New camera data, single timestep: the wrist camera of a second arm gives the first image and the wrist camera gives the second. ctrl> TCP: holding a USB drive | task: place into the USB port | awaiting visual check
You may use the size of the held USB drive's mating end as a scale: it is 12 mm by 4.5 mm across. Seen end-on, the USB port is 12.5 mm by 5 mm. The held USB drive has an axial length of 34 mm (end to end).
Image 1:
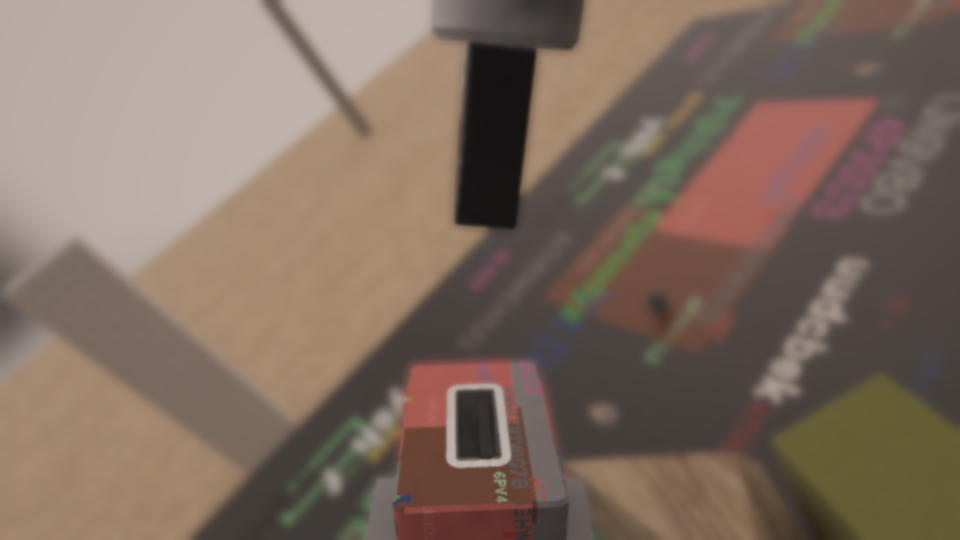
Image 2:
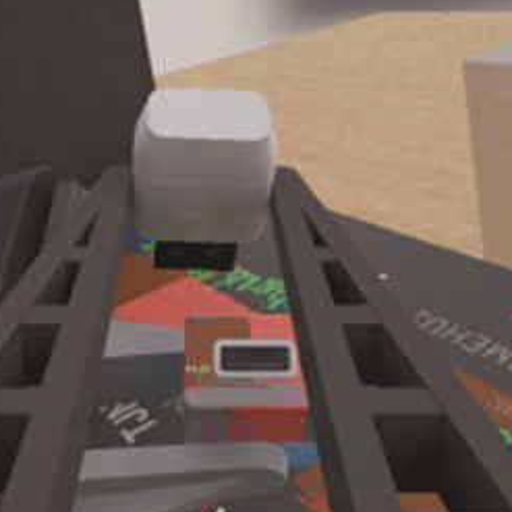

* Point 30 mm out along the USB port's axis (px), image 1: (471, 169)
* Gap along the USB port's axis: 29.7 mm
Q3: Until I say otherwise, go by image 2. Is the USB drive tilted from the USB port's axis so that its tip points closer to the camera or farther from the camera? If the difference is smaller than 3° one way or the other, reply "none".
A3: Farther
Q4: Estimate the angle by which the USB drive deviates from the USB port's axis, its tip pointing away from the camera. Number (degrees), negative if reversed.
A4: 6
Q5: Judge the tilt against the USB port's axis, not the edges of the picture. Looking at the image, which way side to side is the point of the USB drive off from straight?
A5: Left
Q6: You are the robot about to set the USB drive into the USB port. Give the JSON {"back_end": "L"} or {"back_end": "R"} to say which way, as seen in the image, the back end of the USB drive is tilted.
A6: {"back_end": "R"}
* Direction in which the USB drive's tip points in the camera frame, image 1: [-0.09, 0.94, 0.34]
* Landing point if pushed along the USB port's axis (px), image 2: (194, 360)
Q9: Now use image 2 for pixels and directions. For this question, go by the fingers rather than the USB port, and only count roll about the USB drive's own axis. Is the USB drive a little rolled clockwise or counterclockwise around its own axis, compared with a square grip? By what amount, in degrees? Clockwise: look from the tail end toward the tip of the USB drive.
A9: 0°
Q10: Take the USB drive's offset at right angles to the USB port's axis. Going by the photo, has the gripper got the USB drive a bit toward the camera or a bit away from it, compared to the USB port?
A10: A bit toward the camera, 1.1 mm.
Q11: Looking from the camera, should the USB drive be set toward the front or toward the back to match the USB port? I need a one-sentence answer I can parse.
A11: It should be set toward the back.
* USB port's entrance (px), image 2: (255, 358)
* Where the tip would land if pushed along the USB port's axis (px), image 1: (485, 492)
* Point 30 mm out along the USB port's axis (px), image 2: (264, 254)
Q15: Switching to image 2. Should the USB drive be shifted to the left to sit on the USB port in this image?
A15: No
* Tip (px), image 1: (480, 207)
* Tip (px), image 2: (193, 257)
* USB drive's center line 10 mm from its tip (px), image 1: (493, 74)
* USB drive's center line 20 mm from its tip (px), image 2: (201, 180)
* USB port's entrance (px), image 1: (476, 421)
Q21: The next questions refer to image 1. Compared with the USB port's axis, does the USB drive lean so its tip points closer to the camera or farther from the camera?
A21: Closer
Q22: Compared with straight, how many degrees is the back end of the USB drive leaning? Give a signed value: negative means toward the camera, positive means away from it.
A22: +4°
